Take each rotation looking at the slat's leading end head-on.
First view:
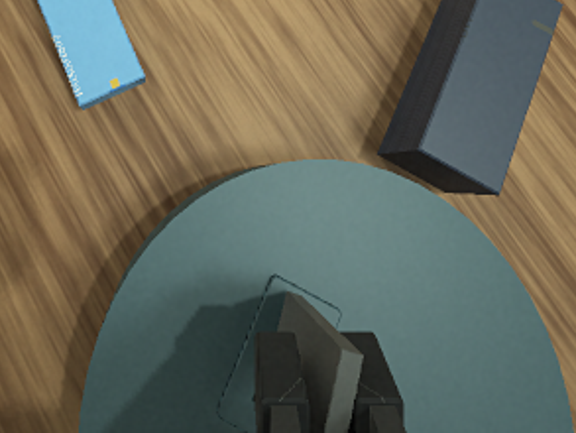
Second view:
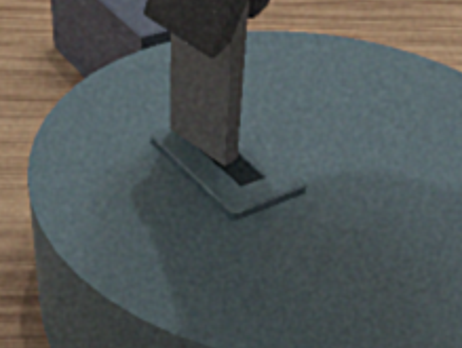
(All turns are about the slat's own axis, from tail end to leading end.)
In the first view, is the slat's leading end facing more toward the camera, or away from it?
Away
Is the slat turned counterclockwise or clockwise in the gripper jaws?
Counterclockwise
